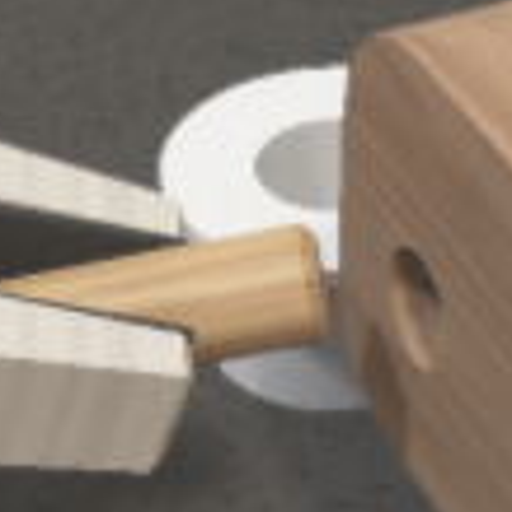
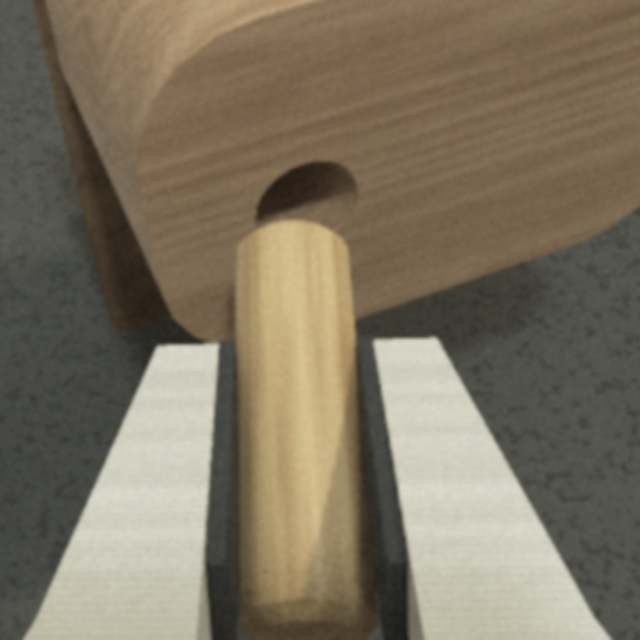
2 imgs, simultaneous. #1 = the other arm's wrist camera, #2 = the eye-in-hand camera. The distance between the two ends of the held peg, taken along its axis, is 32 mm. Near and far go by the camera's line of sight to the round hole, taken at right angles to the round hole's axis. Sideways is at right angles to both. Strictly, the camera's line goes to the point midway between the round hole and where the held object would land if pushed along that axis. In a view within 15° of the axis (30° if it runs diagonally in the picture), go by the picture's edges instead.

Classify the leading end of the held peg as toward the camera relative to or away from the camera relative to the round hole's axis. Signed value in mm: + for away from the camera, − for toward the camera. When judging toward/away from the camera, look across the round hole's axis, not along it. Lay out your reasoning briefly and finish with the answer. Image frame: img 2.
Img 2: leading end at (291, 246), round hole at (306, 206)
Img 1: leading end at (322, 280), round hole at (417, 308)
Let g be the gap along the axis, d the offset away from img 2's camera, and s the offset to the right in img 2
s ≈ -3.0 mm
In img 2 it looks 2.1 mm out along the axis: 0.71 g + 0.71 d + 0.01 s = 2.1
In img 1 it looks -4.0 mm across the axis (down is positive): 0.93 d + 0.37 s = -4.0
Solving: g = 6.1 mm, d = -3.1 mm
=> -3.1
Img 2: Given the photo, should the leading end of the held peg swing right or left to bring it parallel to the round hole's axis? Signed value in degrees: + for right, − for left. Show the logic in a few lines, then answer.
Leading end at (291, 246)
30 mm back along its center line: (308, 613)
If it were straight, that would be at (468, 539)
The difference has a component of 179.7 px left
At about 15.22 px/mm, that's 179.7 / 15.22 = 11.8 mm
Its tail end leans asin(11.8 / 30) = 23° that way, so its leading end points right
=> -23
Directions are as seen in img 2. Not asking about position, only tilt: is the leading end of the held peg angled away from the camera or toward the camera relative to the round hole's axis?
toward
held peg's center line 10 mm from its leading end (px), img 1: (194, 305)
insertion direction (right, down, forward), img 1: [0.94, -0.28, 0.18]
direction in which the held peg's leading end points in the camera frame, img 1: [0.96, -0.16, -0.21]
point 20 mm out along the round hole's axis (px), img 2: (409, 363)
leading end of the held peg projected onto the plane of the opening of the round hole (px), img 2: (264, 202)
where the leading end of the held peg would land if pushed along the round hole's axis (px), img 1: (396, 260)
